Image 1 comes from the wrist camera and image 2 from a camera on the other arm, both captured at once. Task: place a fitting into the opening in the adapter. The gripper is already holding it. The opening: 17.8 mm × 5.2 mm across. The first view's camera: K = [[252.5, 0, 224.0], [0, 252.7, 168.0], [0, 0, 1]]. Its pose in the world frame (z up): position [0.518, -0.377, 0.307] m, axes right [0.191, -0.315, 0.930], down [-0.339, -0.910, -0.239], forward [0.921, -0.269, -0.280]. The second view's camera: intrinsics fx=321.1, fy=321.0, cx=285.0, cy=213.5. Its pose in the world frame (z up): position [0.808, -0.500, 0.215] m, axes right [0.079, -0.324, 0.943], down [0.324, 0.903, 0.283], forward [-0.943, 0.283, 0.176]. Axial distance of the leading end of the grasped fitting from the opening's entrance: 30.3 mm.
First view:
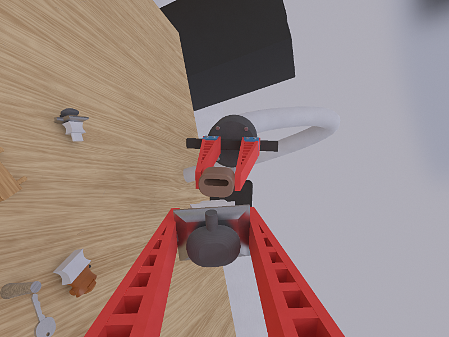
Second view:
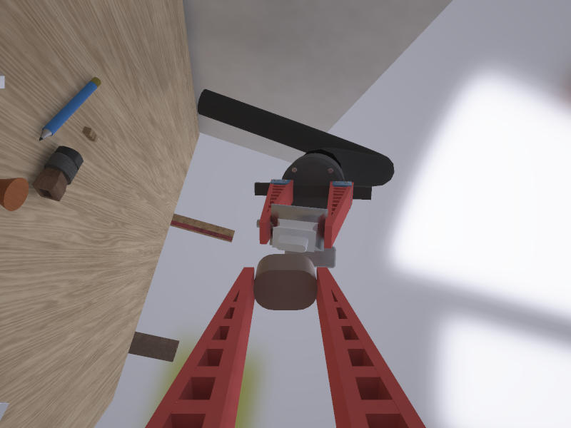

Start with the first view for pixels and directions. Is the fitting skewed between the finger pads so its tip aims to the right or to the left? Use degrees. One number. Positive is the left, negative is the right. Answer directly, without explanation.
0.0
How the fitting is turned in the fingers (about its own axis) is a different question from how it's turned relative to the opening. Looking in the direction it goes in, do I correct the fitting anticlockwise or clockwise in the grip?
clockwise
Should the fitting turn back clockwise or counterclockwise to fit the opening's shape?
clockwise
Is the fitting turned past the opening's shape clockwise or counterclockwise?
counterclockwise
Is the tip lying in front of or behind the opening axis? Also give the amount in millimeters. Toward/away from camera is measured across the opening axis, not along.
behind, 0.6 mm
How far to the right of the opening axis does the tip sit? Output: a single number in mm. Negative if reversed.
2.7
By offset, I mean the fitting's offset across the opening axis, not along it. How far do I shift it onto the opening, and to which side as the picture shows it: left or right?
2.7 mm to the left
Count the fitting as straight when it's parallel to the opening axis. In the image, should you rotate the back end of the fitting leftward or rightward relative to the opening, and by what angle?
Leftward, 8.6°
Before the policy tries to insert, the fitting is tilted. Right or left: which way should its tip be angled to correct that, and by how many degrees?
Right, 8.6 degrees
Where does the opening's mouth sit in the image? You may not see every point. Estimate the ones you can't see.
(216, 182)
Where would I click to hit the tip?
(213, 203)
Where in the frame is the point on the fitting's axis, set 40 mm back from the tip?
(213, 243)
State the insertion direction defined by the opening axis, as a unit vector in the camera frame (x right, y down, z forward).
[0.11, -0.32, 0.94]
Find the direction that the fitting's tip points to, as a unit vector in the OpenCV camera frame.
[-0.05, -0.32, 0.94]
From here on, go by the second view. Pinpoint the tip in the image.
(290, 247)
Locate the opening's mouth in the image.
(286, 277)
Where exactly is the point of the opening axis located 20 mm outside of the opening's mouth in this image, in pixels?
(286, 258)
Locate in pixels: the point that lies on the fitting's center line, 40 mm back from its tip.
(299, 223)
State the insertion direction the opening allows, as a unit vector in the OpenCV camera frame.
[0.00, 0.30, -0.95]
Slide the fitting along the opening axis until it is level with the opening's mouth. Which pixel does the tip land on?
(291, 274)
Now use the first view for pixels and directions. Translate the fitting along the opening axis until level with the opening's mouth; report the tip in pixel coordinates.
(219, 184)
